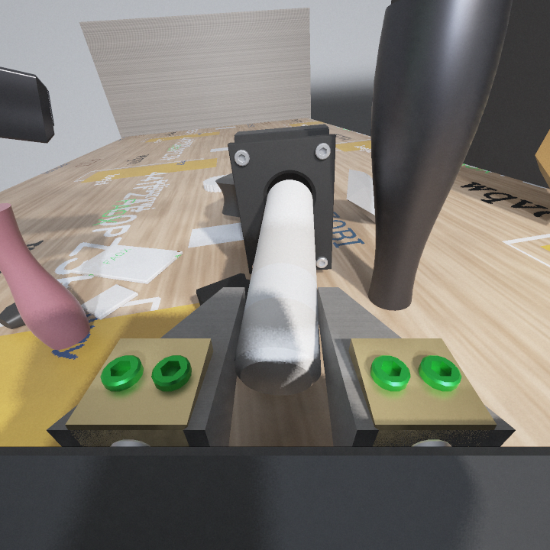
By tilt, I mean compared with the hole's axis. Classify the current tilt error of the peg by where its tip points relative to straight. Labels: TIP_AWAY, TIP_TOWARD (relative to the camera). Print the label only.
TIP_TOWARD
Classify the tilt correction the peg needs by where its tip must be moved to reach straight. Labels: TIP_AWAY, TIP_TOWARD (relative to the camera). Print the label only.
TIP_AWAY
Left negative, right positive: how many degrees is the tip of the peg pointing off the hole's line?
4.2°
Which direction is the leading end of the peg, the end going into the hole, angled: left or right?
right
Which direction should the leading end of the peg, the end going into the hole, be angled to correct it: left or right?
left
